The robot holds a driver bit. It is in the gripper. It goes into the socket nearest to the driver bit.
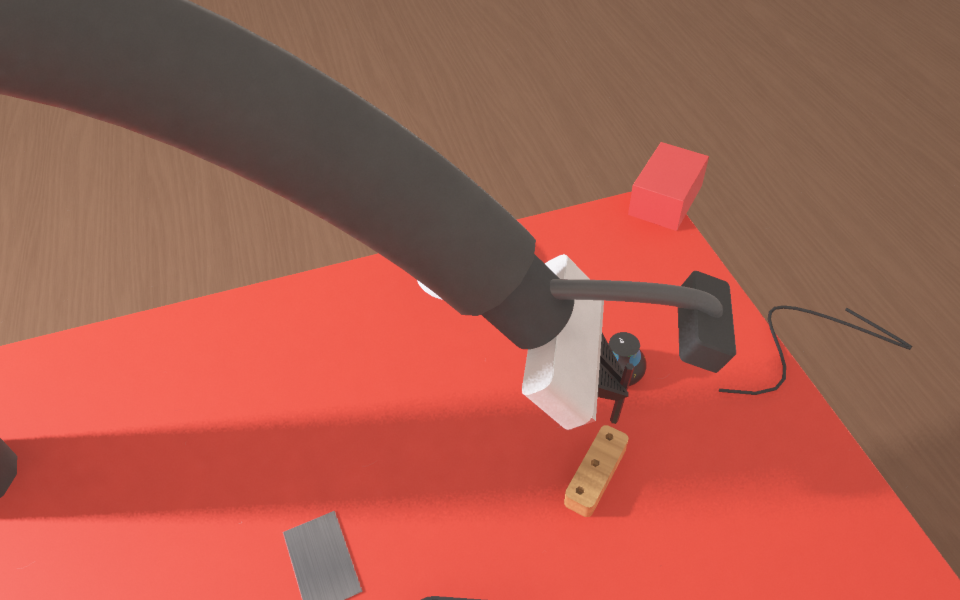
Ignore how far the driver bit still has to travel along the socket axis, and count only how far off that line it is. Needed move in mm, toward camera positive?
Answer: 7 mm

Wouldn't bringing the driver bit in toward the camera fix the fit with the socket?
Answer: Yes

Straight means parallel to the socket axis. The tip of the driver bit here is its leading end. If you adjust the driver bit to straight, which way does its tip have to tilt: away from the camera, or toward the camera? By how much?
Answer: Away from the camera, 2 degrees

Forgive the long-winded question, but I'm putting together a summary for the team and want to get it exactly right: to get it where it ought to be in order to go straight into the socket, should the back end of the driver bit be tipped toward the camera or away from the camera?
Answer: Toward

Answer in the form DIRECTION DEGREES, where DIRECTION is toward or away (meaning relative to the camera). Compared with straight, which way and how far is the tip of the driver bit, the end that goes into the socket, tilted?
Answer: toward 2

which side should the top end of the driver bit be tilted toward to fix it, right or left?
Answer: left

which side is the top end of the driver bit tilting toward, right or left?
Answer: right
